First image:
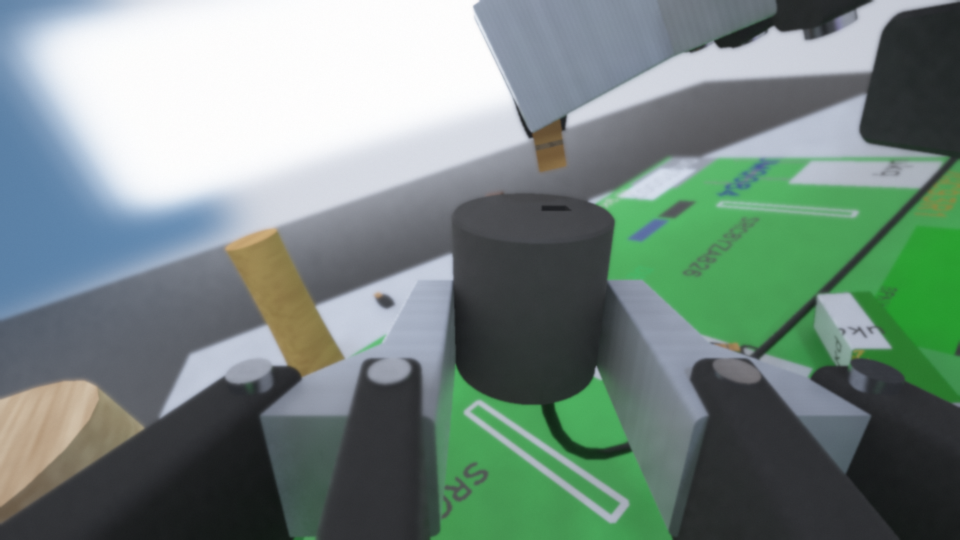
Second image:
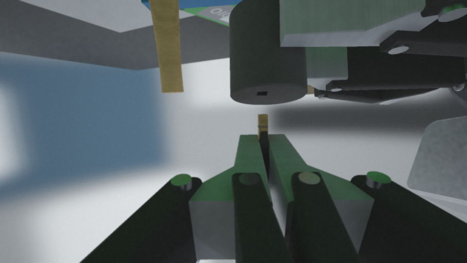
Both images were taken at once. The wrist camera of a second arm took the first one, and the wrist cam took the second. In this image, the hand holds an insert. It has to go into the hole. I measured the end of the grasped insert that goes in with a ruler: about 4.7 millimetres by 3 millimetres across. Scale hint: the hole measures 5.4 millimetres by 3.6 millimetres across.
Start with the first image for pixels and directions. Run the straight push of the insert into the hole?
No. Tilt the insert's rear end 13 degrees right and 3 degrees to the far side, pivoting on its tip. Move the insert 1.1 mm right. Then guide it straight in.
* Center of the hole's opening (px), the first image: (555, 208)
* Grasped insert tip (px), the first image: (551, 167)
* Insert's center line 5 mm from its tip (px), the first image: (546, 138)
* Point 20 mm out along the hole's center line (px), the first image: (564, 84)
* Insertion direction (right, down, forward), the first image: [0.00, 0.91, 0.41]
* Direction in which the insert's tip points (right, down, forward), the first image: [0.23, 0.88, 0.41]
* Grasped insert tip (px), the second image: (262, 114)
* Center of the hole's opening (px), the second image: (262, 93)
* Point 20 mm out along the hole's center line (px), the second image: (264, 151)
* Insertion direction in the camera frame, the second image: [-0.01, -0.99, 0.10]
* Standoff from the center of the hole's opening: 7.0 mm
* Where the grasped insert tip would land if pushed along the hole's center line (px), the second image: (262, 94)
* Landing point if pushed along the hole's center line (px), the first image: (548, 208)

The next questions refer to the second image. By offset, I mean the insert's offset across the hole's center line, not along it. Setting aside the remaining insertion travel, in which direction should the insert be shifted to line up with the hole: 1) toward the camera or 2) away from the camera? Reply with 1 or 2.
1

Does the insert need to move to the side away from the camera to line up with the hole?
No
